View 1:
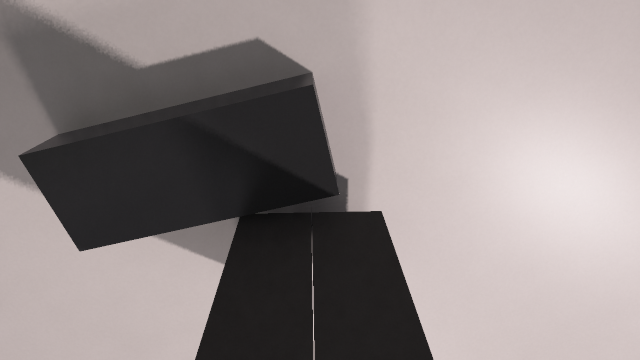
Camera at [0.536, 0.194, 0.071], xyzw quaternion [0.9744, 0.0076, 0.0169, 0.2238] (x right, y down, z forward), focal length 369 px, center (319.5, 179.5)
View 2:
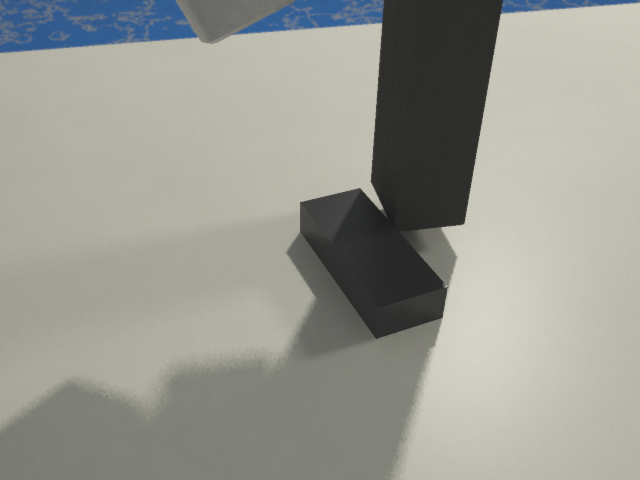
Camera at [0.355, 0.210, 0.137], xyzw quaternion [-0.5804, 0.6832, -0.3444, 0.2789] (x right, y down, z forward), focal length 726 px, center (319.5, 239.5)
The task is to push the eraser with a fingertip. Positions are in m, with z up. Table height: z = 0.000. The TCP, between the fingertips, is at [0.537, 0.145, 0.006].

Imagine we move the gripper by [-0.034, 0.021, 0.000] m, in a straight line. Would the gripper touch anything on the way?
Yes

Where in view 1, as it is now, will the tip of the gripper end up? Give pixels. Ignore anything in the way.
[132, 161]
